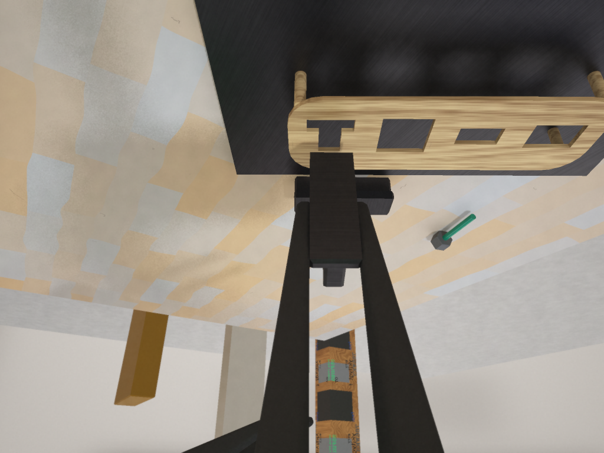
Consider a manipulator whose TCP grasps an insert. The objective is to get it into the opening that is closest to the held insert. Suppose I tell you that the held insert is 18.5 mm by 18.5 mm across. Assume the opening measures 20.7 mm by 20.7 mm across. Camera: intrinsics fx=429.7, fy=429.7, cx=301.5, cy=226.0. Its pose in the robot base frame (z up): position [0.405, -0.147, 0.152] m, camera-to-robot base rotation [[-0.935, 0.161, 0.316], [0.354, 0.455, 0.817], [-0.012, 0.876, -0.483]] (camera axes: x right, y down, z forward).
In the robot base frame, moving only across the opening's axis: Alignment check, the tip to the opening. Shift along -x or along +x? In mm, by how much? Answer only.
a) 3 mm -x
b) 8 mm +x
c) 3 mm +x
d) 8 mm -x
a
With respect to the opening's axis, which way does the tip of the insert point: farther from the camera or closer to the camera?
farther
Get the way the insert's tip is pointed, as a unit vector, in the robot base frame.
[0.06, 0.15, -0.99]
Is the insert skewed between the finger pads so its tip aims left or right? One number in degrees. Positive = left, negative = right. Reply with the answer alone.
0
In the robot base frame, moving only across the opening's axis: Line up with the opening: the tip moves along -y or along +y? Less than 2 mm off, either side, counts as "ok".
-y
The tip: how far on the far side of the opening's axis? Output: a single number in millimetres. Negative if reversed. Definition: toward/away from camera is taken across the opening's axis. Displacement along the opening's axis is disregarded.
8
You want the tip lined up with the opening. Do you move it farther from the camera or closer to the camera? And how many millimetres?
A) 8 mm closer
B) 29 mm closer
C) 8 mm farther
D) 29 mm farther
A
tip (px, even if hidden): x=330, y=166
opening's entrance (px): x=329, y=136
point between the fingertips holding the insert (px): x=331, y=204
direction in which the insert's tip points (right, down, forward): [0.01, -0.79, 0.62]
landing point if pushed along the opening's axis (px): x=329, y=148
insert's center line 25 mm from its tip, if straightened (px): x=331, y=213
